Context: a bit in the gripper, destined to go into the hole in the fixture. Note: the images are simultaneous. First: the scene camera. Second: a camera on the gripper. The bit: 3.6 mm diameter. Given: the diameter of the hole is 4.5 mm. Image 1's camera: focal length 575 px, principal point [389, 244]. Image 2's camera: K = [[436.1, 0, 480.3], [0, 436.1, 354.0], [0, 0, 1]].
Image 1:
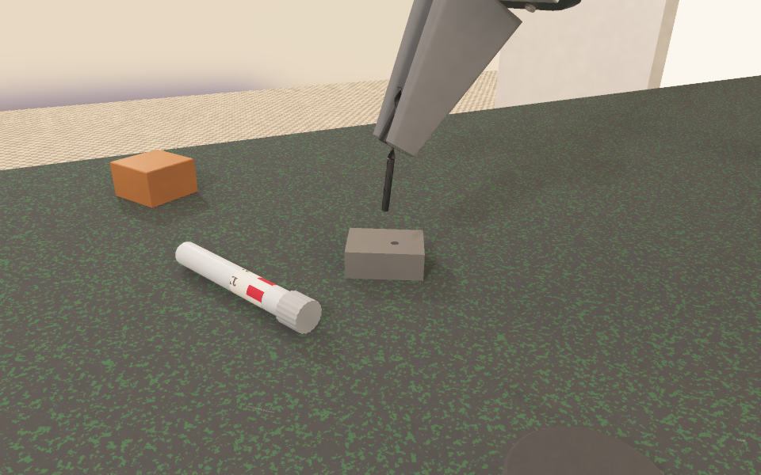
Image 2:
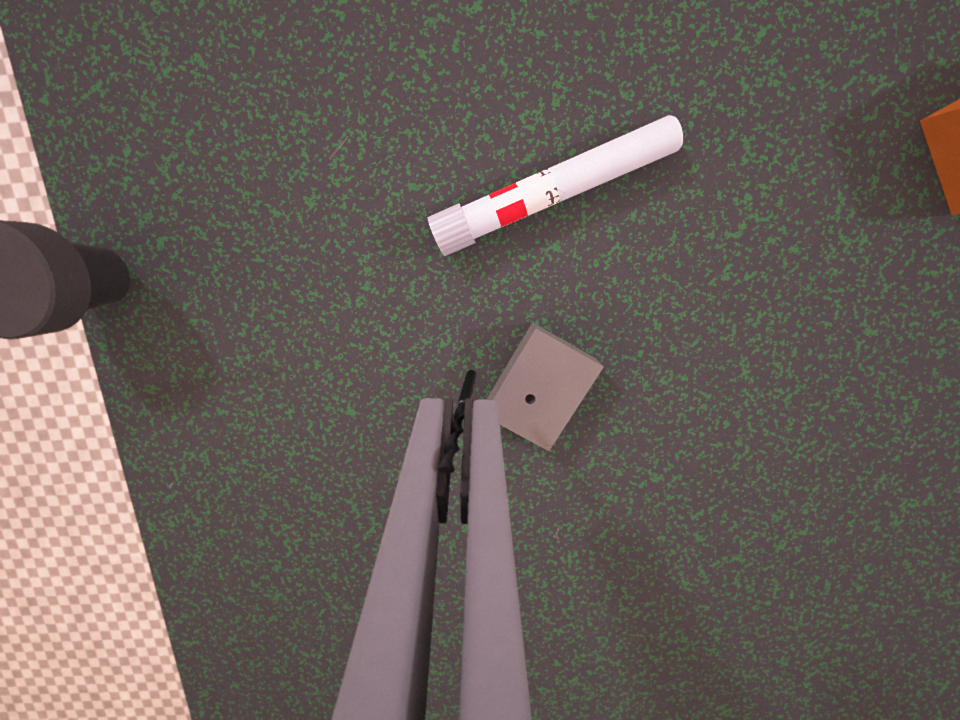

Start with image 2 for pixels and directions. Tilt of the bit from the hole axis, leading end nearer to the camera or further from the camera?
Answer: Nearer
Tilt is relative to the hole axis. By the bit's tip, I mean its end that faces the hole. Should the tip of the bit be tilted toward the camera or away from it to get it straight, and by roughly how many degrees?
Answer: Away from the camera, 4°
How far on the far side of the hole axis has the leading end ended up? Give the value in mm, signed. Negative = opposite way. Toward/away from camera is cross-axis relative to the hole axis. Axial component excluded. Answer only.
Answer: -21.2
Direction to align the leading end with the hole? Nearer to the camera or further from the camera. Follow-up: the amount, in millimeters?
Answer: 21.2 mm further
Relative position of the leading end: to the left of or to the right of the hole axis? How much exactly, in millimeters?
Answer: 21.5 mm left
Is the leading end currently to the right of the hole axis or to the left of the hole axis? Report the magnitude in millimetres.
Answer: 21.5 mm left
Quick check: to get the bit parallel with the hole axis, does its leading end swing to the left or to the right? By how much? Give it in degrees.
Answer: 3° left
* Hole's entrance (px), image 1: [394, 243]
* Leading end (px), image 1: [384, 210]
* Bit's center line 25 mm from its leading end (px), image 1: [390, 162]
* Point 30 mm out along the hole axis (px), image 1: [396, 192]
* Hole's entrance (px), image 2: [530, 399]
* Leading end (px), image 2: [471, 374]
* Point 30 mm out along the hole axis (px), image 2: [537, 426]
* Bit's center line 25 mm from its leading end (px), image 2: [463, 403]
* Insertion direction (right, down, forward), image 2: [0.03, -0.22, 0.97]
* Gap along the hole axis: 31.6 mm
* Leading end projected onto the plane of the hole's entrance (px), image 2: [475, 354]
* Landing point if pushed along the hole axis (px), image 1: [383, 267]
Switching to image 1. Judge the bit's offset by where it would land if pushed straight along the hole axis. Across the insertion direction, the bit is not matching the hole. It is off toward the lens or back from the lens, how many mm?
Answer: Toward the lens, 29.6 mm.
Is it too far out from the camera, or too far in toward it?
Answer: Too far in toward the camera, 29.6 mm.
